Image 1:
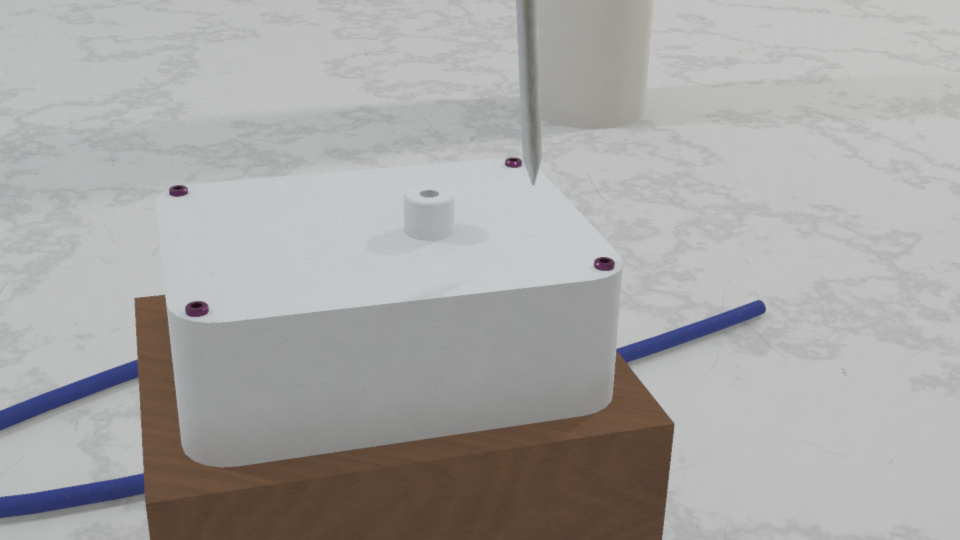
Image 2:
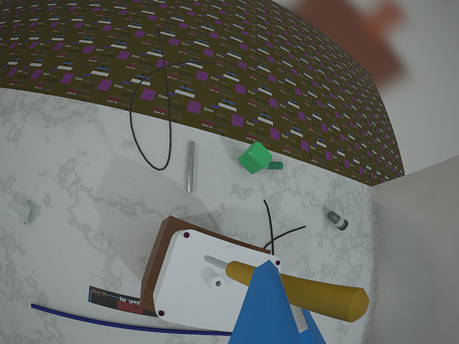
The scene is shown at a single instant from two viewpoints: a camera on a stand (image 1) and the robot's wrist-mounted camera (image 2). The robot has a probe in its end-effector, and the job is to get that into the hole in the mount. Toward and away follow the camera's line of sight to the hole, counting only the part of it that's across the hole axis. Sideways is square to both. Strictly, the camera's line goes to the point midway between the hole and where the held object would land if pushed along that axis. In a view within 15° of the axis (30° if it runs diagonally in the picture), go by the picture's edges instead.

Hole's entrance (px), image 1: (429, 193)
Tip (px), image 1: (533, 184)
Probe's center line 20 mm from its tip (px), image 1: (529, 92)
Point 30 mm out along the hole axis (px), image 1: (429, 59)
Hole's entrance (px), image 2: (218, 283)
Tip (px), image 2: (203, 256)
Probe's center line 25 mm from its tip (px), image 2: (219, 263)
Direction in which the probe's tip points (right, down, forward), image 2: [-0.47, 0.24, 0.85]
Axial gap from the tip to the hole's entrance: 6.7 mm
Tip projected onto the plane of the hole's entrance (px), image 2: (201, 255)
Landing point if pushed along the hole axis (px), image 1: (532, 214)
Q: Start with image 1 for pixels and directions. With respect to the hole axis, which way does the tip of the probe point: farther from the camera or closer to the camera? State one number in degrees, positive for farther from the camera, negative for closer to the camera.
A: -1
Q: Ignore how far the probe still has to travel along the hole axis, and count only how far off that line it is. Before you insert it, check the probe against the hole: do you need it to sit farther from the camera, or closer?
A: Farther
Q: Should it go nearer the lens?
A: No
